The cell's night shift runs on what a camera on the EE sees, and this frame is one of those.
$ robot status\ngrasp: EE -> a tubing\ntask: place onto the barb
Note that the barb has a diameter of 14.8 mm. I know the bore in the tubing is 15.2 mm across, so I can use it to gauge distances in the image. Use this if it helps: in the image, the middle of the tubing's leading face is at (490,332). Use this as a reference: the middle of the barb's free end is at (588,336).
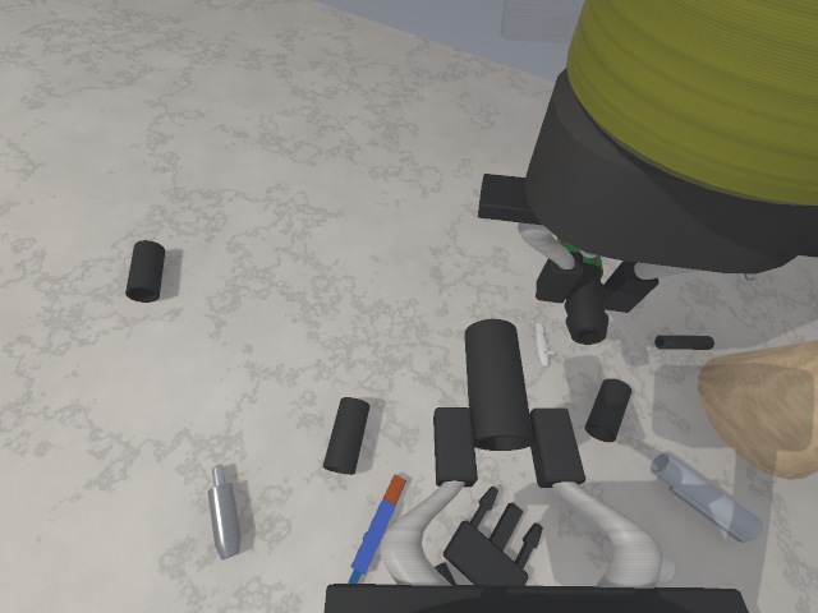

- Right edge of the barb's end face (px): (606,336)
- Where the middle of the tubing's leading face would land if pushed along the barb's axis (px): (491,316)
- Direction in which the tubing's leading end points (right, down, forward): [0.04, -0.83, 0.55]
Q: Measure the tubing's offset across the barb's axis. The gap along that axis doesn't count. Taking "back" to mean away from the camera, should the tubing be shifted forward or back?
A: back
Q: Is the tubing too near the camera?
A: Yes
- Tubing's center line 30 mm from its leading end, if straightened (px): (485,411)
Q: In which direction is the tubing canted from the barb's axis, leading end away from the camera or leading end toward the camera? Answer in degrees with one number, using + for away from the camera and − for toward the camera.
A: -4
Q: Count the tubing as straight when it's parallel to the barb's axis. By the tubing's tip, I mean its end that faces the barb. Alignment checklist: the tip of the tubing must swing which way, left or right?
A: right
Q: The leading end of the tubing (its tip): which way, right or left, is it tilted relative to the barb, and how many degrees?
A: Left, 8°
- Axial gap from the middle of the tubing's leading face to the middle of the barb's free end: 7 mm
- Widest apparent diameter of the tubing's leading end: 52 px
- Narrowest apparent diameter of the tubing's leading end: 26 px
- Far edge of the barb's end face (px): (587,344)
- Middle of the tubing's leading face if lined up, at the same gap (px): (590,352)
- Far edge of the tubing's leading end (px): (492,344)
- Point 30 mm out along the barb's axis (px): (597,414)
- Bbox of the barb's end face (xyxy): [571, 327, 606, 344]
